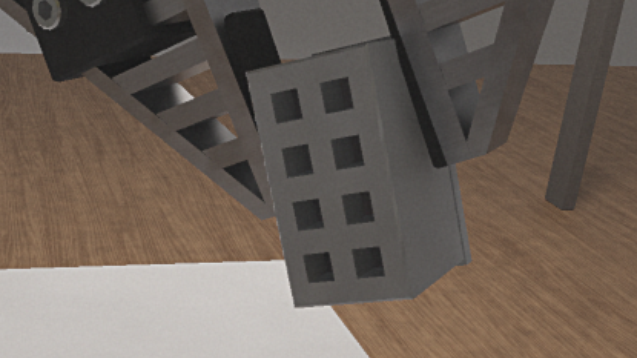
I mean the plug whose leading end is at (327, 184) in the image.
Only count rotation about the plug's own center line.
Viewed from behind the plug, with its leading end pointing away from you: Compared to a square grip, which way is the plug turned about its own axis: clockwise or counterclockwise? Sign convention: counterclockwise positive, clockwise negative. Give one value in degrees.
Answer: +8
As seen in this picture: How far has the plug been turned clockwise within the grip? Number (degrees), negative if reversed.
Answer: +8
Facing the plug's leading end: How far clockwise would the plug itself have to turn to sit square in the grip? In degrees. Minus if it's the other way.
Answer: -8
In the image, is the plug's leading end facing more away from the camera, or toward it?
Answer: Toward
